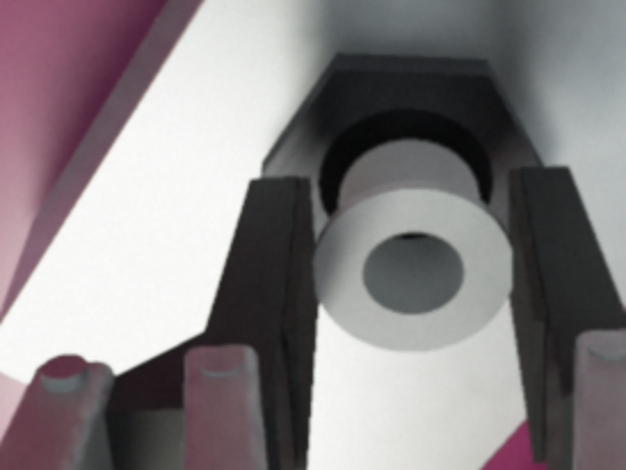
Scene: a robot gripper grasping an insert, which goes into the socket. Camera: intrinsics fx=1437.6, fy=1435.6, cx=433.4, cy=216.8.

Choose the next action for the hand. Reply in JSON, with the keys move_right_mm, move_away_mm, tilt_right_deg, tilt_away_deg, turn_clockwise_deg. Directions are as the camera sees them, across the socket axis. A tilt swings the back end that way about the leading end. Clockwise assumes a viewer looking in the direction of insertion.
{"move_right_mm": -0.4, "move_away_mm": -1.1, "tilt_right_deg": -1, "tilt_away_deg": 0, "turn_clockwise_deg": 0}
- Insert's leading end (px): [409, 200]
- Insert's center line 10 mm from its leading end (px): [411, 241]
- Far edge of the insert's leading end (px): [411, 256]
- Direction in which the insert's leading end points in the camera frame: [-0.05, -0.55, 0.83]
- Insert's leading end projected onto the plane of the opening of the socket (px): [408, 191]
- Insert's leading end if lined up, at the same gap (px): [406, 193]
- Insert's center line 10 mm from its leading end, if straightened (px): [410, 242]
